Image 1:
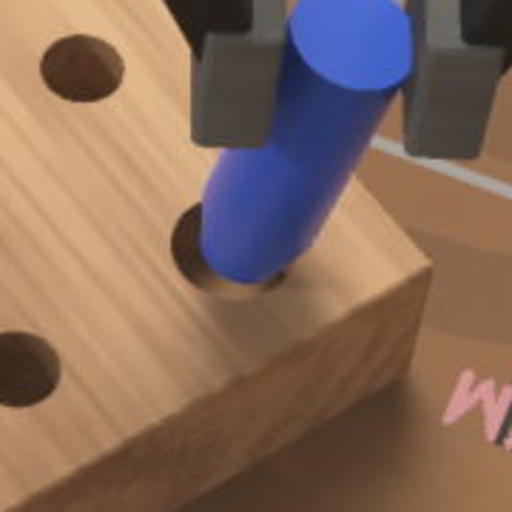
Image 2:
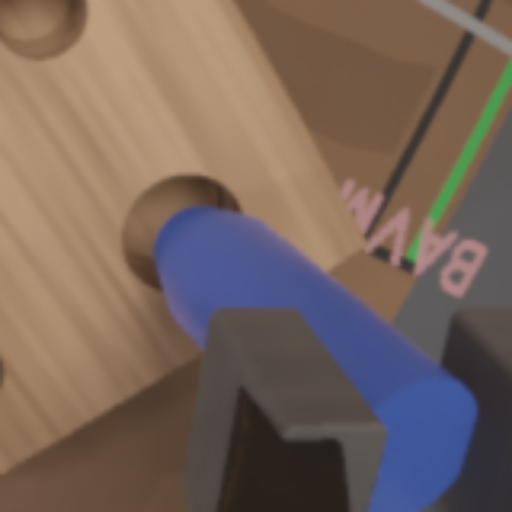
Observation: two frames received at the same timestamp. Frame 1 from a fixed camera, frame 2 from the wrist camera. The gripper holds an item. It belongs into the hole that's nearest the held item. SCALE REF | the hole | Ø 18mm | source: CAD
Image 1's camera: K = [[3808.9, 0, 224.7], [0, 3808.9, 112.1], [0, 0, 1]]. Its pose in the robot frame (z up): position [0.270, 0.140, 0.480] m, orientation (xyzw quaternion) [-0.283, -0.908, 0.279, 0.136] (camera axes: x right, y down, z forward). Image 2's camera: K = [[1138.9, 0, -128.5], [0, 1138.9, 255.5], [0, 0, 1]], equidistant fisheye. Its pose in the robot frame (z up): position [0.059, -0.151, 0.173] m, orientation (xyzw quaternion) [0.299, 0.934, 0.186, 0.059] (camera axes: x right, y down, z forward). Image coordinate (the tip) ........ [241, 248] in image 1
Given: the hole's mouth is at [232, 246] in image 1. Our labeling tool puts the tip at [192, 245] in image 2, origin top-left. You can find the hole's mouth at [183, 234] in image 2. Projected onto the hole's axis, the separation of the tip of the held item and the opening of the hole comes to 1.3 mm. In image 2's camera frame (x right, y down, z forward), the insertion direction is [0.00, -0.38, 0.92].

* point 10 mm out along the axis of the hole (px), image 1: [239, 207]
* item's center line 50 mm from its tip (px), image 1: [345, 52]
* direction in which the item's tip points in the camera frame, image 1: [-0.27, 0.55, 0.79]
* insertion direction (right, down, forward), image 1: [-0.09, 0.58, 0.81]
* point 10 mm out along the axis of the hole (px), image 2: [202, 262]
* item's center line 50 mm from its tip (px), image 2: [390, 433]
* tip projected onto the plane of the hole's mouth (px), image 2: [190, 242]
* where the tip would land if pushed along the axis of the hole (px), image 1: [240, 253]

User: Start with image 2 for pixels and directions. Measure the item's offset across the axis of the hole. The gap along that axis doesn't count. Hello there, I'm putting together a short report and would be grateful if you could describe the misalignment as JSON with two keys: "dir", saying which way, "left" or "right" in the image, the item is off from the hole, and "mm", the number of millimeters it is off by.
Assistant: {"dir": "right", "mm": 1}

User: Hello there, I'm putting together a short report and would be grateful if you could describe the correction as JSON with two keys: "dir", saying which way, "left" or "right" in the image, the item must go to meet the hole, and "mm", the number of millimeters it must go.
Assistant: {"dir": "left", "mm": 1}

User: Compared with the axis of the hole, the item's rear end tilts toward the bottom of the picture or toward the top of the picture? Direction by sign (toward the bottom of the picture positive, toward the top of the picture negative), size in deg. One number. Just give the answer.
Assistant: 1

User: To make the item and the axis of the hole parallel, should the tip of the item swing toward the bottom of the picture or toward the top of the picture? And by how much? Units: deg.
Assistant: down, 1°

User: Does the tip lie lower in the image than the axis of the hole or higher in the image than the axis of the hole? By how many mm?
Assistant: lower, 1 mm

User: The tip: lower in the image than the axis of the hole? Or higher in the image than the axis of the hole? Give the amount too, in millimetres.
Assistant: lower, 1 mm

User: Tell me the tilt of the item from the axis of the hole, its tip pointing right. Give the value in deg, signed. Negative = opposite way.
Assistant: -11

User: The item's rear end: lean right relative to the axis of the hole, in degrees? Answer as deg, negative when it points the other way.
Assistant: 11
